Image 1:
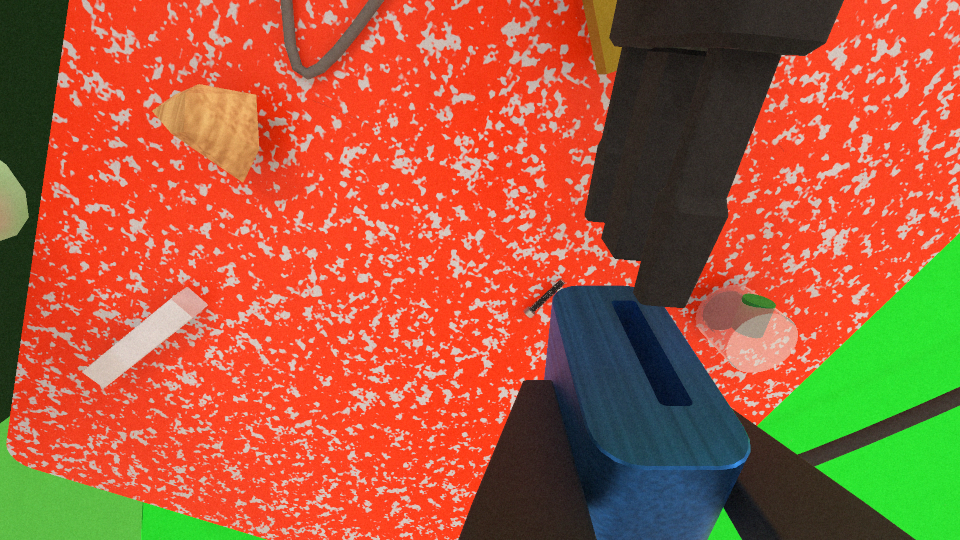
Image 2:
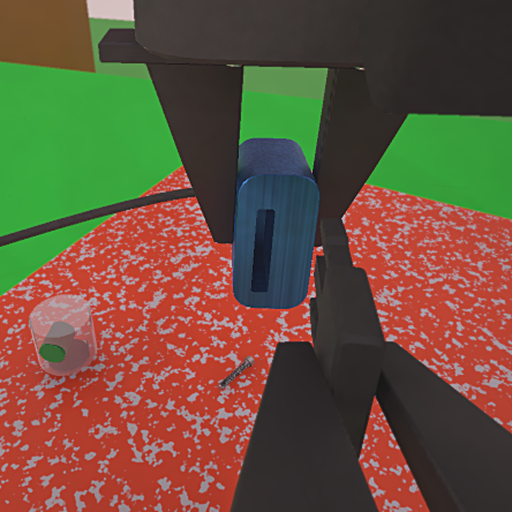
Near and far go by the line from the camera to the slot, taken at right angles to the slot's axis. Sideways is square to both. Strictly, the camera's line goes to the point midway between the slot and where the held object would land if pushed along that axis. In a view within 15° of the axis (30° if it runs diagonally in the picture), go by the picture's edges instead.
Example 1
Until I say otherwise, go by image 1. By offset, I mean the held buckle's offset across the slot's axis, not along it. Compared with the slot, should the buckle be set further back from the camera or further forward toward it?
Further back
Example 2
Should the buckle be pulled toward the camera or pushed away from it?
pushed
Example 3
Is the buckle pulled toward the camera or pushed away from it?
pulled
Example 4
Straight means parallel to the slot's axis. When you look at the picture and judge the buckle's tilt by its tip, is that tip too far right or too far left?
The tip is too far left.
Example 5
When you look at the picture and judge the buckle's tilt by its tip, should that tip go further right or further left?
The tip should go further right.
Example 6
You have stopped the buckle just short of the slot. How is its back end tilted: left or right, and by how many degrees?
Right, 4°
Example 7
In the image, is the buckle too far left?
Yes
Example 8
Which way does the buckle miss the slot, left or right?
left
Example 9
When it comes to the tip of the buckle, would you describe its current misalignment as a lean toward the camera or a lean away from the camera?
Toward
